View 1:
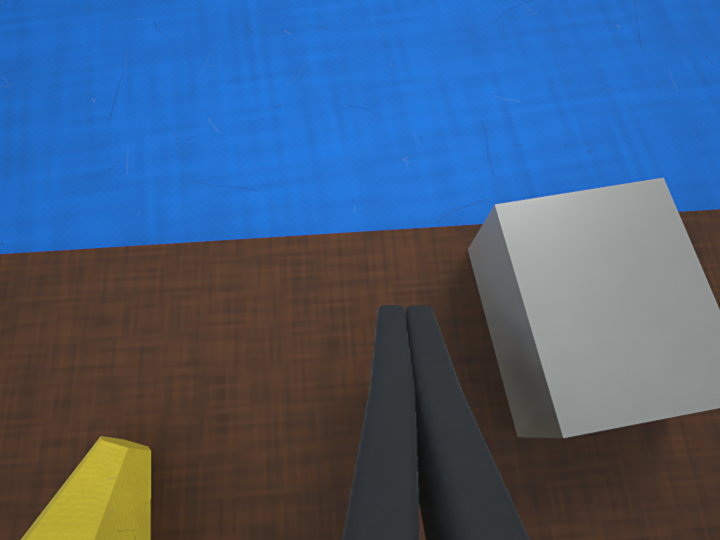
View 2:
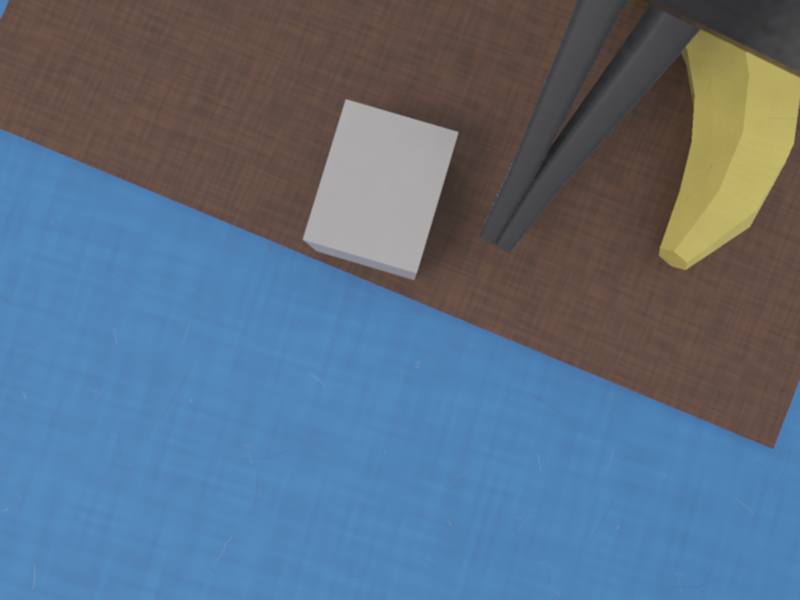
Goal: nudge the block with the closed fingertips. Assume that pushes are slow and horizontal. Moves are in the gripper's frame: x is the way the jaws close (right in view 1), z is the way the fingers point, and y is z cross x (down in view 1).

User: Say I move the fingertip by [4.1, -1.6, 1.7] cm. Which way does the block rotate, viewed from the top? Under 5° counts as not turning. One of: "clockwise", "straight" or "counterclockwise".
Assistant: clockwise
